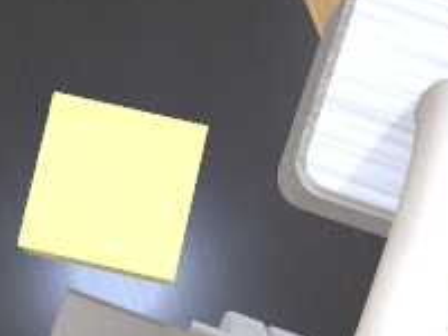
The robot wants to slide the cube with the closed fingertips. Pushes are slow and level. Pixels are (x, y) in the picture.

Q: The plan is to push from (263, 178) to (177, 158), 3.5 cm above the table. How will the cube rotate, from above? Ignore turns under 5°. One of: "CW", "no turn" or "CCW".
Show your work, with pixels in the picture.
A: In the picture, it goes mostly left.
The center of mass is at (114, 194).
The push's line passes above the center of mass.
Pushing left, above the center of mass, turns it counterclockwise.
Answer: CCW
